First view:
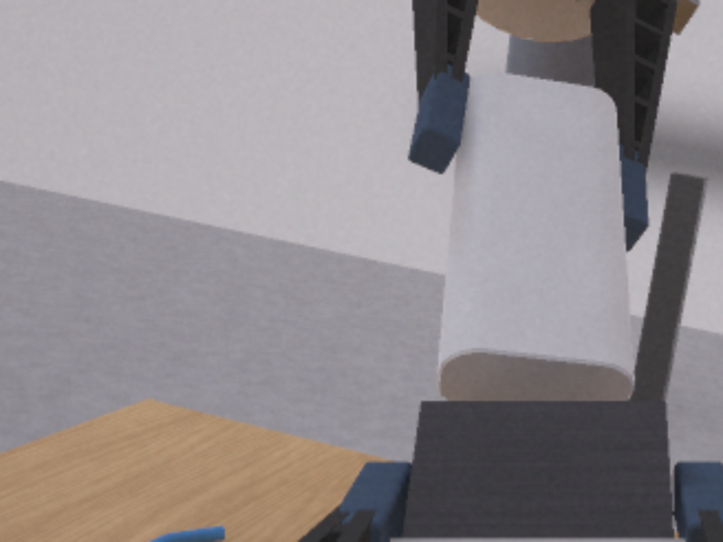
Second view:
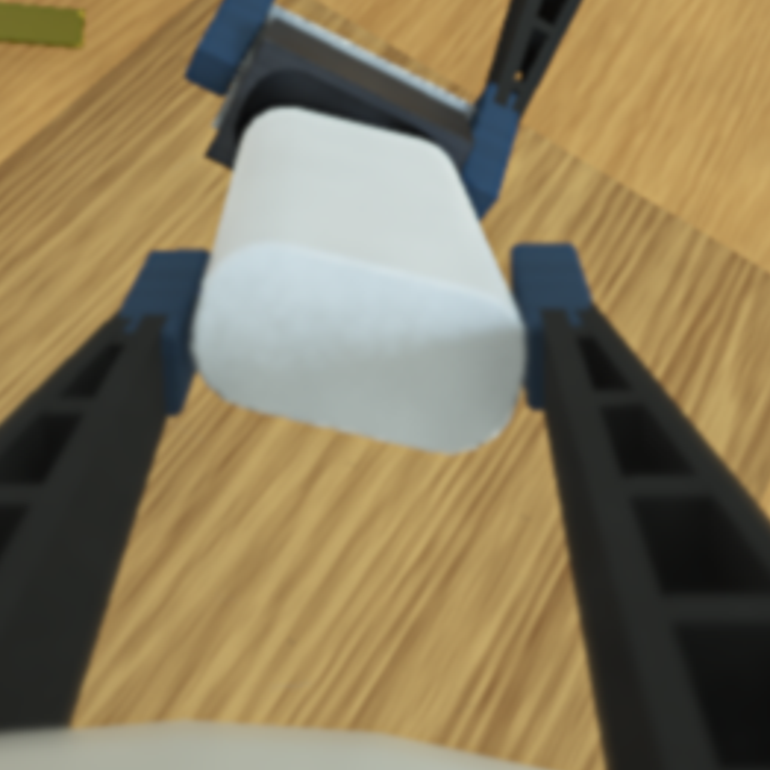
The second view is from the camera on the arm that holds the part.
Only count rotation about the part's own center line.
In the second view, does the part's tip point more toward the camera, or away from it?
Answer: away

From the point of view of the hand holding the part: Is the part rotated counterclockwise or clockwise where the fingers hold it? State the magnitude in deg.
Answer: clockwise, 16 degrees
